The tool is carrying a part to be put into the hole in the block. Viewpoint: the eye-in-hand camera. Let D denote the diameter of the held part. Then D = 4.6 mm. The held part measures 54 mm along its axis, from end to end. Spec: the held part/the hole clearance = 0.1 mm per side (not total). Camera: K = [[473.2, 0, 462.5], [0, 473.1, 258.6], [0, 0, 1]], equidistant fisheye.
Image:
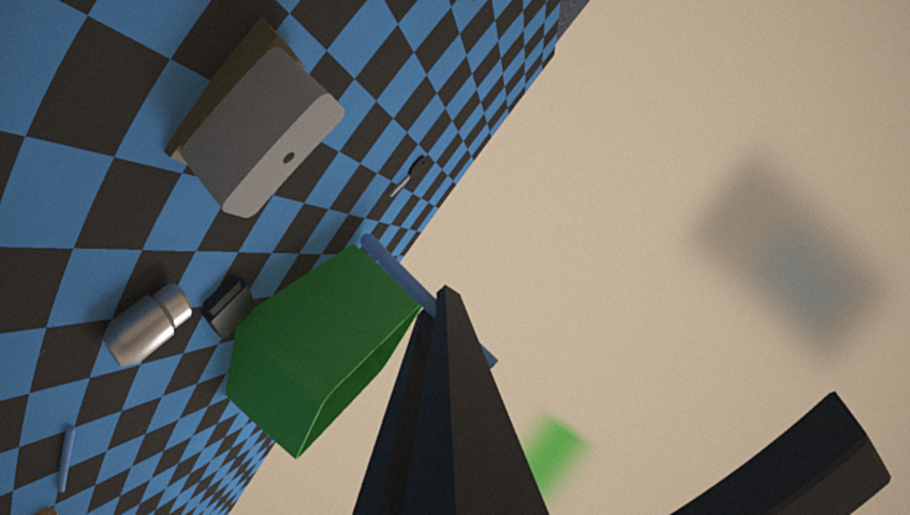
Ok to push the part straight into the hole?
Yes. It's lined up and straight, so slide it straight in.

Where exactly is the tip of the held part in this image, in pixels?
(362, 235)

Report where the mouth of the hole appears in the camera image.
(288, 157)

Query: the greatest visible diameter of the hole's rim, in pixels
15 px

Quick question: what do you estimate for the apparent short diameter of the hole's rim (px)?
7 px

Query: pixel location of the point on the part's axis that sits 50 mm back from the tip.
(483, 356)

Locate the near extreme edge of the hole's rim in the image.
(286, 155)

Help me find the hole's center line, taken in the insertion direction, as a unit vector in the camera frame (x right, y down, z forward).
[-0.71, -0.70, 0.10]

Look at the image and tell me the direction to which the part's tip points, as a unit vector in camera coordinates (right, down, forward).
[-0.71, -0.70, 0.09]

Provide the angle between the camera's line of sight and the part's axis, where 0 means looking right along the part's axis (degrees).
74°

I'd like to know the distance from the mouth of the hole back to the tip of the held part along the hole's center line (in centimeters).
3.67 cm

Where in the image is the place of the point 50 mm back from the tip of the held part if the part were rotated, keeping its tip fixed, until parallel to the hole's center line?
(482, 356)

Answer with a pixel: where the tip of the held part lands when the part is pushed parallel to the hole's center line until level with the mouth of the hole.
(288, 157)
